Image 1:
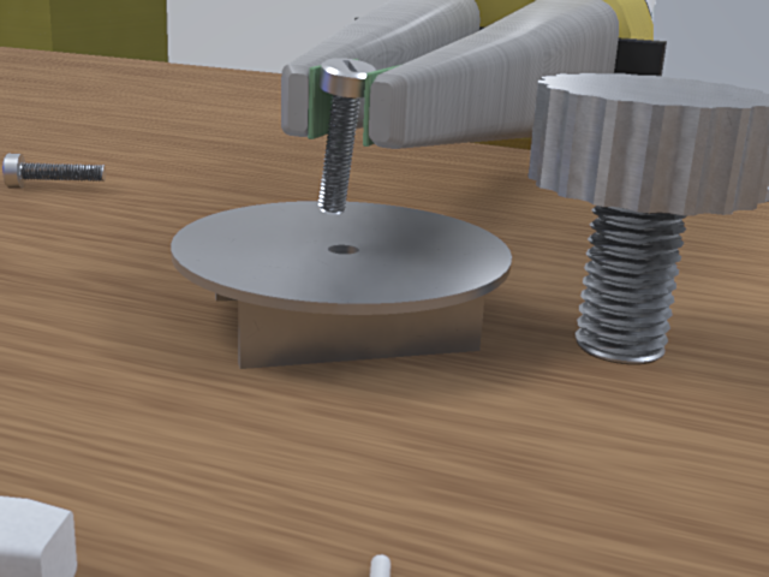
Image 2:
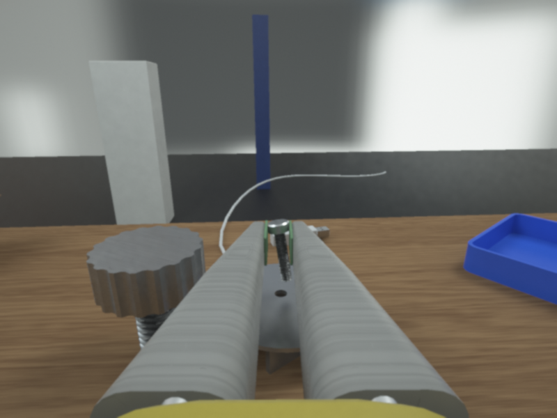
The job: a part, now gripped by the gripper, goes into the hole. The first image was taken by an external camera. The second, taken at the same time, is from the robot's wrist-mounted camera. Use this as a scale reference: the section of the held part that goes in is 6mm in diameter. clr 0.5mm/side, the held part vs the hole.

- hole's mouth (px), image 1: [343, 249]
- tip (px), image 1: [331, 209]
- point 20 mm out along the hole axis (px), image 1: [346, 158]
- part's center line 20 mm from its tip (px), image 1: [342, 121]
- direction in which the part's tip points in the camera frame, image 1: [-0.14, 0.87, 0.48]
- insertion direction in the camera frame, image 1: [-0.05, 0.94, 0.34]
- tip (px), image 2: [286, 279]
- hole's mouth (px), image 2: [280, 293]
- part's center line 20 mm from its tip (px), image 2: [281, 243]
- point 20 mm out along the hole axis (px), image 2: [280, 259]
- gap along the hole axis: 8.6 mm
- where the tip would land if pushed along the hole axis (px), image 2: [286, 293]
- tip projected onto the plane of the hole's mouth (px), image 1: [330, 247]

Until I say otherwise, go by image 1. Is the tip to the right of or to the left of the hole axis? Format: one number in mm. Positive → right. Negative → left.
-2.9

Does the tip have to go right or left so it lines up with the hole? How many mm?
2.9 mm right

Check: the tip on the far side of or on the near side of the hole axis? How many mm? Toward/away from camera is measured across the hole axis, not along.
1.4 mm to the far side

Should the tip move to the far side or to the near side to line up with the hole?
near side

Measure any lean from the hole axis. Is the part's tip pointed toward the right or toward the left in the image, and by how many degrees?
Toward the left, 5°

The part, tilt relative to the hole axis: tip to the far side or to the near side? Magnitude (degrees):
9 degrees to the far side

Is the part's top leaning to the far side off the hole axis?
no
